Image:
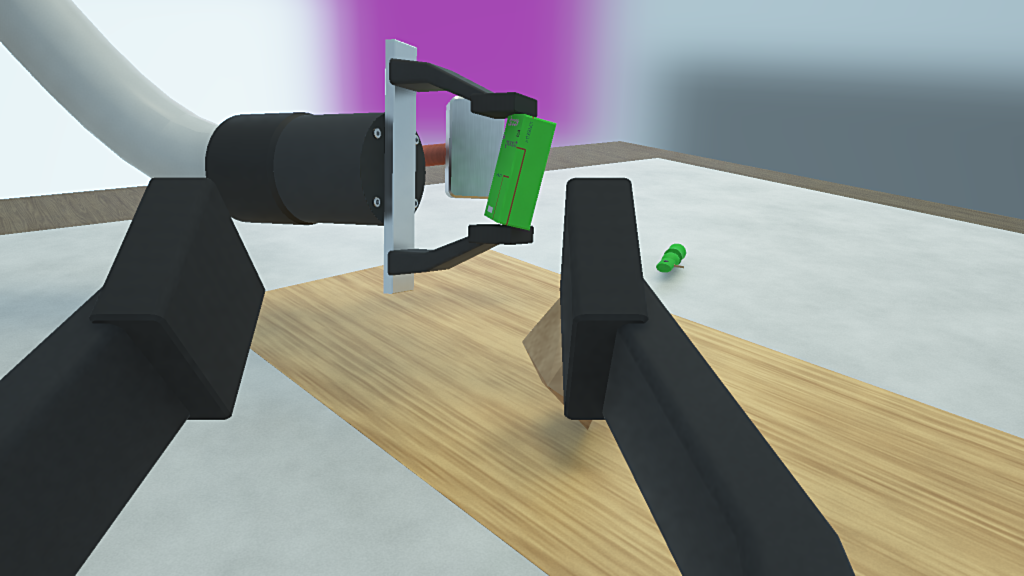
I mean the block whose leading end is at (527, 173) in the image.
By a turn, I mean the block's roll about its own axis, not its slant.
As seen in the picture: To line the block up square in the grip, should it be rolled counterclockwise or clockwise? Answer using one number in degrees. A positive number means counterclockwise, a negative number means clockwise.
11
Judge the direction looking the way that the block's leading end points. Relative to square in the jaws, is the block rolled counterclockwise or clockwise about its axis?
Counterclockwise
